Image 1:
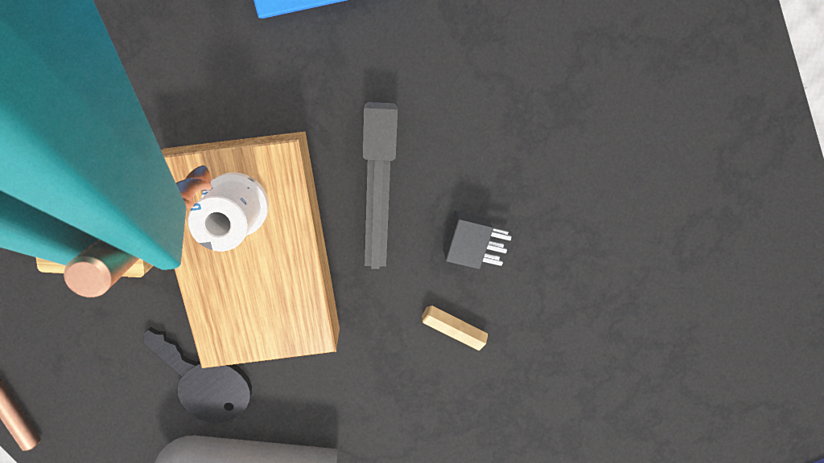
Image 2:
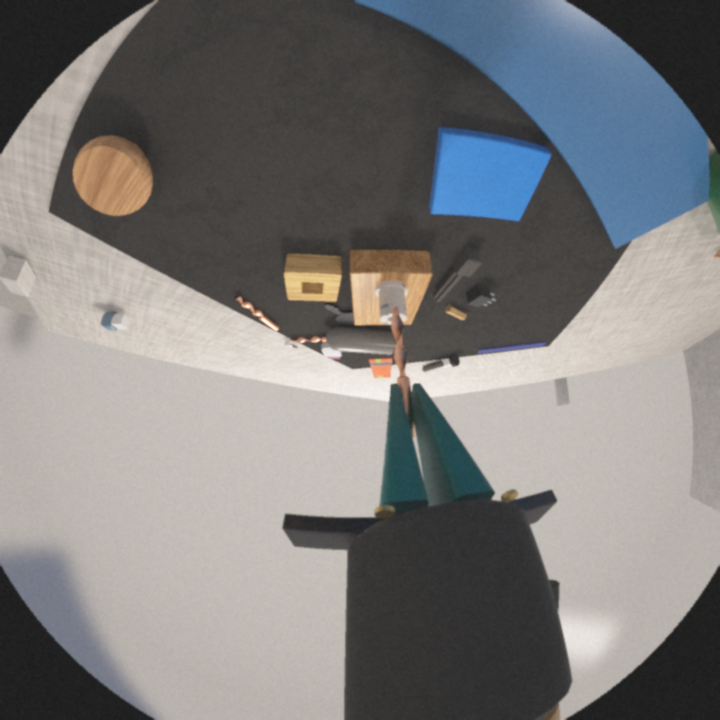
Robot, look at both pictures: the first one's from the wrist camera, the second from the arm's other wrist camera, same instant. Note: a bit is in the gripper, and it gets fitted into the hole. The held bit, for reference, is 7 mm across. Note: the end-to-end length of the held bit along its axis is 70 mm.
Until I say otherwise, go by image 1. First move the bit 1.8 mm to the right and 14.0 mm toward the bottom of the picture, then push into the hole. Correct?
No. Tilt the bit's back end 3° to the left, pivoting on its leading end. Then make that move, and guide it straight in.
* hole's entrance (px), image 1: (217, 224)
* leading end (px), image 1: (204, 177)
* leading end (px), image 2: (395, 309)
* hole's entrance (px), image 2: (393, 319)
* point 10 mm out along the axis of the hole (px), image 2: (394, 334)
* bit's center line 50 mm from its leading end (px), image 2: (405, 399)
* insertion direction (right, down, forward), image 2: [-0.01, -0.96, 0.26]
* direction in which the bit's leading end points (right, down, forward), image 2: [-0.06, -0.96, 0.26]
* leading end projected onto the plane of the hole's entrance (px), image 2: (395, 308)
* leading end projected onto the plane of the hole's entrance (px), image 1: (205, 177)
